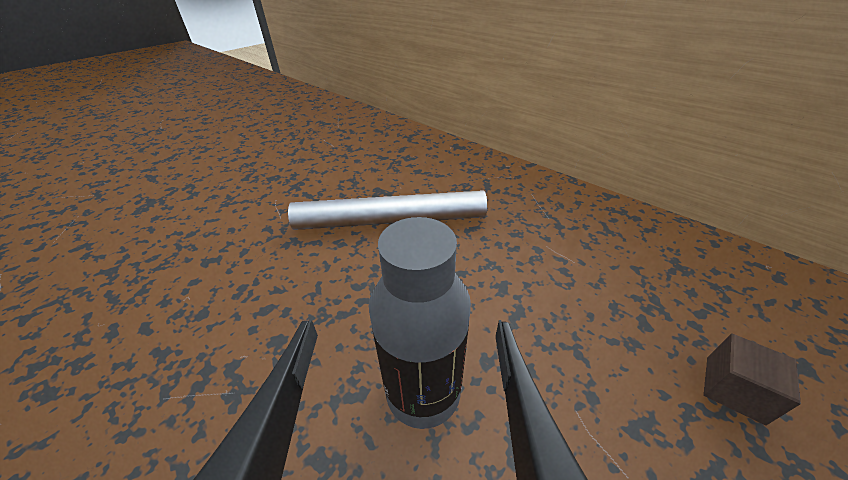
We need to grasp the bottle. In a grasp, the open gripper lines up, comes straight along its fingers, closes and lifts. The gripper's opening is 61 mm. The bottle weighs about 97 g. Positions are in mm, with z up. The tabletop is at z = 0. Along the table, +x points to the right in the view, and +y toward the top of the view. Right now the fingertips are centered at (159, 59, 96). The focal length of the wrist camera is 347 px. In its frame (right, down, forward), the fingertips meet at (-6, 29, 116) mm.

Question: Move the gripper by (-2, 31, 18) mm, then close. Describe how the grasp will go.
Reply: It's held firmly, and lifts cleanly.

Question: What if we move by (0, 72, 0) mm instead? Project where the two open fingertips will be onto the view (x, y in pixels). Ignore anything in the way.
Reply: (349, 202) and (473, 202)

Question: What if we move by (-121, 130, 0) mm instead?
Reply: (169, 151) and (266, 150)

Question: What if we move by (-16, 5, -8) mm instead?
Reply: (279, 327) and (446, 328)

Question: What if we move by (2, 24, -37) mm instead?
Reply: (350, 328) and (483, 329)
